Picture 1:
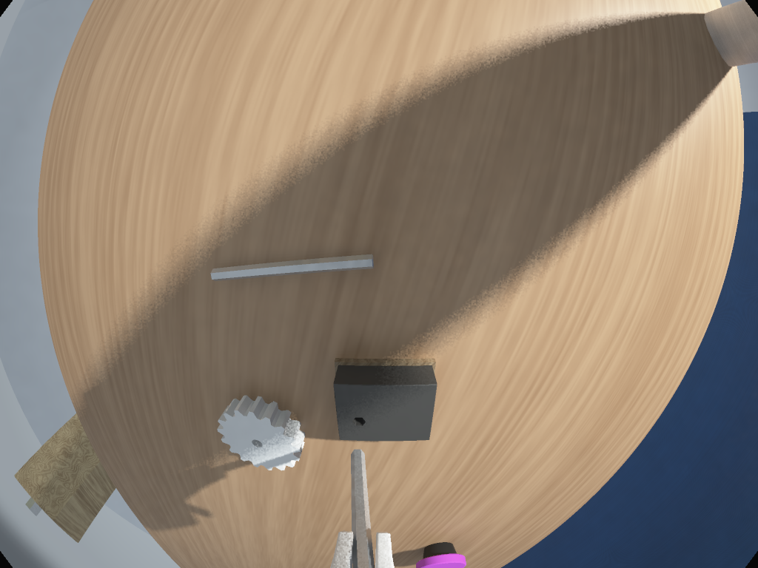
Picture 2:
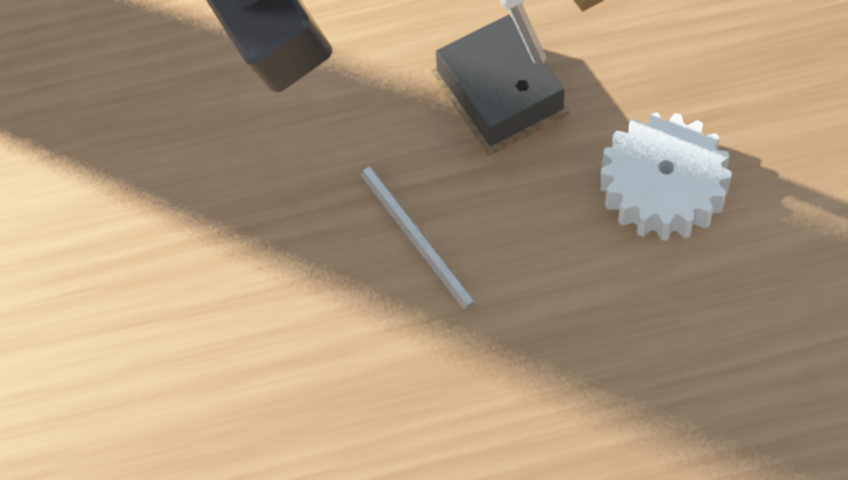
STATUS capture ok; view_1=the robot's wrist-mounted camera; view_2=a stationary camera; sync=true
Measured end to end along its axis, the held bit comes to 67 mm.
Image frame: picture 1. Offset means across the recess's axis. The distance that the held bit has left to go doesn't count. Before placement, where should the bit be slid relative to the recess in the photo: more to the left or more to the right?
It should be slid more to the left.
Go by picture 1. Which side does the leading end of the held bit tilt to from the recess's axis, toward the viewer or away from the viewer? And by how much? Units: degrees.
14.0° away
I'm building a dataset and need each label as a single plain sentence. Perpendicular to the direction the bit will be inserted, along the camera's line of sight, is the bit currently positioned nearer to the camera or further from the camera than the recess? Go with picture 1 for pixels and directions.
It is positioned further from the camera.
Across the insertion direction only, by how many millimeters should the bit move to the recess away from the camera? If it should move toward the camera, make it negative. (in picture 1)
-7 mm
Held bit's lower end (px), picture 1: (357, 453)
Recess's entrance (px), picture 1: (359, 421)
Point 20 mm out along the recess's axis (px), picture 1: (355, 458)
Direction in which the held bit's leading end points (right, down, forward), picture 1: [-0.08, -0.06, 0.99]
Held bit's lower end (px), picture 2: (539, 59)
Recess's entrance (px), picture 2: (522, 85)
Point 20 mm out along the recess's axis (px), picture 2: (522, 54)
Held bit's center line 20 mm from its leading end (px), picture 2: (525, 29)
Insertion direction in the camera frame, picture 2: [0.04, 0.48, 0.87]
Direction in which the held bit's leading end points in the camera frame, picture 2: [0.29, 0.44, 0.85]
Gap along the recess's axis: 12 mm
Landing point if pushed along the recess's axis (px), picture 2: (539, 77)
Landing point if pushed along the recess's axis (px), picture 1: (359, 433)
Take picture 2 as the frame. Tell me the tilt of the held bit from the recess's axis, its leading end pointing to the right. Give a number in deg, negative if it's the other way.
14.5
